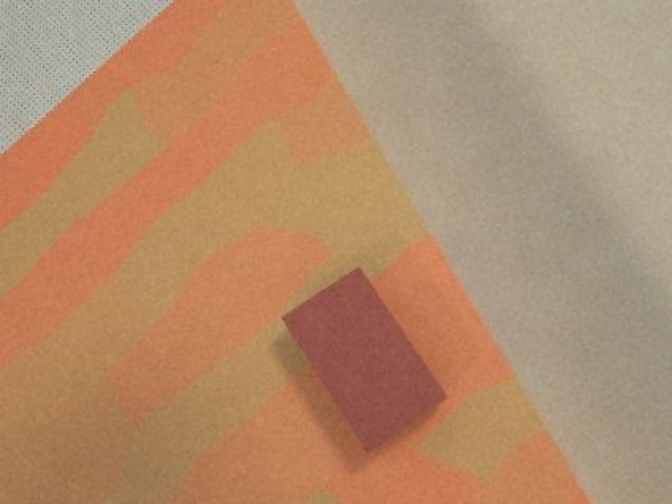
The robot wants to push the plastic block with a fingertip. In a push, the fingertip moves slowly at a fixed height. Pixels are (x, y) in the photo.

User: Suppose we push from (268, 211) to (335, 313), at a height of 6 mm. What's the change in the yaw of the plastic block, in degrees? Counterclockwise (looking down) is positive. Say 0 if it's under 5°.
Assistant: 0
